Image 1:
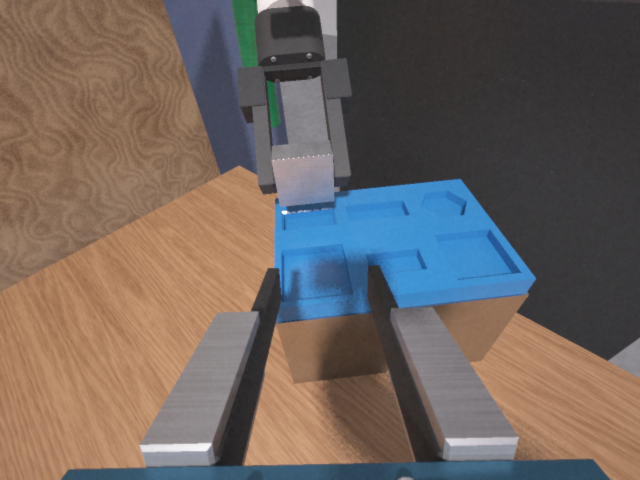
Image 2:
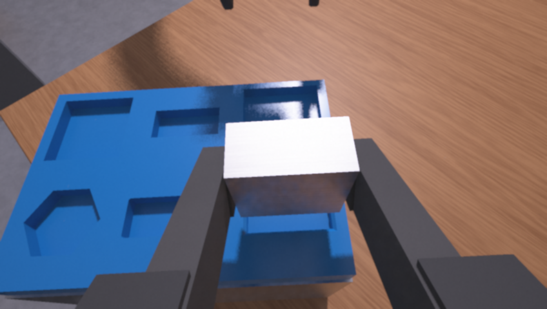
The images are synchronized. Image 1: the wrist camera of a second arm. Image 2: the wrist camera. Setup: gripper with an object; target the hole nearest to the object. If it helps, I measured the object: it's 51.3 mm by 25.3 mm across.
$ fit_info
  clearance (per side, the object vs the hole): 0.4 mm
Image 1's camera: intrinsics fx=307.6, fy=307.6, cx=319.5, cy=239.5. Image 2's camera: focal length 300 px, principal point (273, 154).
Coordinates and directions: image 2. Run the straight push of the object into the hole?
Yes. It's lined up and straight, so push it straight in.
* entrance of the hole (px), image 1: (308, 217)
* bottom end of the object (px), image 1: (306, 196)
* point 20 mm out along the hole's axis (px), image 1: (307, 202)
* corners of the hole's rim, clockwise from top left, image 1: (283, 212), (332, 207), (335, 223), (283, 229)
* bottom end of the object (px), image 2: (288, 192)
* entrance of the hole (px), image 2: (288, 209)
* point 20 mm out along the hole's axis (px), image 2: (288, 197)
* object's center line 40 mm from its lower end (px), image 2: (289, 156)
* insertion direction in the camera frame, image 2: [0.04, 0.49, 0.87]
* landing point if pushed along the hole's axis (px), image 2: (288, 209)
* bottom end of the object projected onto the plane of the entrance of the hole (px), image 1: (308, 217)
